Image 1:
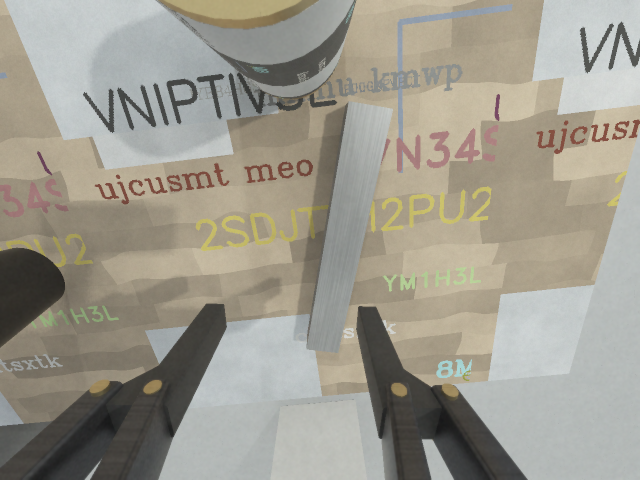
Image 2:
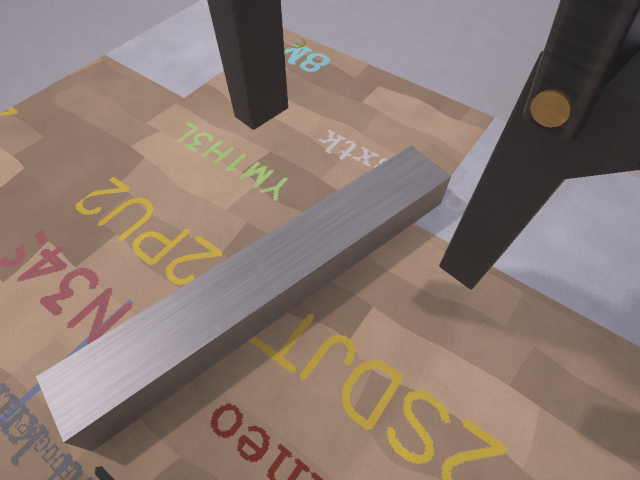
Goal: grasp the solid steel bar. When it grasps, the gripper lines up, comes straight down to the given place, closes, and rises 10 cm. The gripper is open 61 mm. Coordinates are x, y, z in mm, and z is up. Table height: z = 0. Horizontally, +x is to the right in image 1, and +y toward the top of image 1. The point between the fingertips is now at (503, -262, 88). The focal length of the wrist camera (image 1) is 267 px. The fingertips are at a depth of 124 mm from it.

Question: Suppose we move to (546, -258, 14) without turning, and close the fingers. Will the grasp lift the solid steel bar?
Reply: Yes

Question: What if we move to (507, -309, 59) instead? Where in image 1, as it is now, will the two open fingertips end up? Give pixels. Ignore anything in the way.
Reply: (256, 351) and (353, 352)

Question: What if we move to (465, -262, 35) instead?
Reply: (191, 266) and (286, 267)

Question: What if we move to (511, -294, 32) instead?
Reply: (267, 305) and (354, 306)

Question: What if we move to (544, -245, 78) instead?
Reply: (313, 273) and (441, 275)
